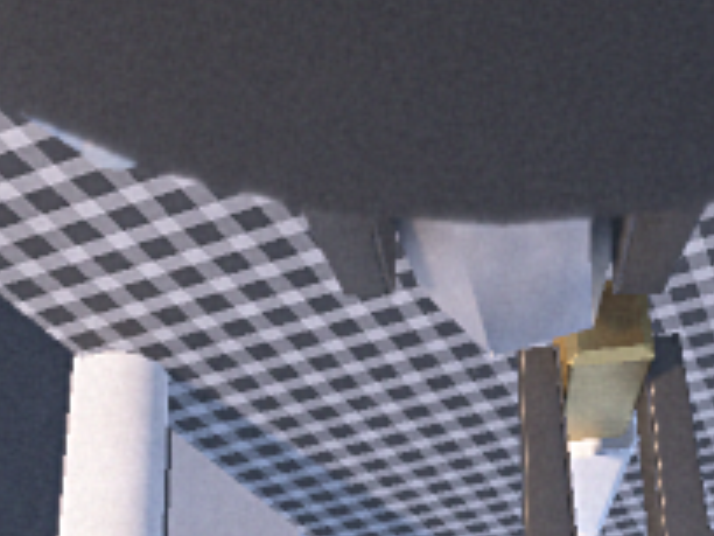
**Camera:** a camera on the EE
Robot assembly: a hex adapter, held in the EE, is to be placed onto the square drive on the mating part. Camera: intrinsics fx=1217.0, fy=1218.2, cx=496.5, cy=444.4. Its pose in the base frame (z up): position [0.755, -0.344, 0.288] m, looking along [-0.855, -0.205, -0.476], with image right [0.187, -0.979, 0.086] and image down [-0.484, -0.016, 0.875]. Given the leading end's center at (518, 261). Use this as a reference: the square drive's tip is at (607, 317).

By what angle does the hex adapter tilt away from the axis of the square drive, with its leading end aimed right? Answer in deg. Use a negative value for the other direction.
5
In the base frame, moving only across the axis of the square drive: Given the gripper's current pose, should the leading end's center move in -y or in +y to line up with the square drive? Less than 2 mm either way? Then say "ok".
-y
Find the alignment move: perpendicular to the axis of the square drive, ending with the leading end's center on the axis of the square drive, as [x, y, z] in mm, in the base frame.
[2.2, -12.6, 2.3]
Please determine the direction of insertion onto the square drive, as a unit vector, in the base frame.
[-0.95, -0.21, -0.24]
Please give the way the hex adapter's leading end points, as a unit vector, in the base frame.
[-0.93, -0.29, -0.24]
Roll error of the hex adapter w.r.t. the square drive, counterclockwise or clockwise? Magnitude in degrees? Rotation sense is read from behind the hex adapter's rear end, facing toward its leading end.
counterclockwise, 9°
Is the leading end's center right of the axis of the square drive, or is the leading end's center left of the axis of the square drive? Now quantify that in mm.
left, 13.0 mm
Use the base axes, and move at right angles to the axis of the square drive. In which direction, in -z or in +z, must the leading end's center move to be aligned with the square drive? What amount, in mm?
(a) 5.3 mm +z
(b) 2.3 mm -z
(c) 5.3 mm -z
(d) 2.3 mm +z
d
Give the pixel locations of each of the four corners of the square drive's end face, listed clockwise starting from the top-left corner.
(567, 286), (639, 279), (648, 348), (575, 355)
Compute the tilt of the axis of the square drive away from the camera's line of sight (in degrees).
21°
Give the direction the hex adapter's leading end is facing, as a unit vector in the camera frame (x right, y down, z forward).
[0.09, 0.24, 0.97]
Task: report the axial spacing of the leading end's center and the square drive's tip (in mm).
17.7 mm
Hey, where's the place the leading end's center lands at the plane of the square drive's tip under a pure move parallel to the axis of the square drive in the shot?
(517, 310)
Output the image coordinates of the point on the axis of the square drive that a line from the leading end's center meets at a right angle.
(618, 269)
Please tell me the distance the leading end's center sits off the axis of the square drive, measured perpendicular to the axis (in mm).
13.0 mm
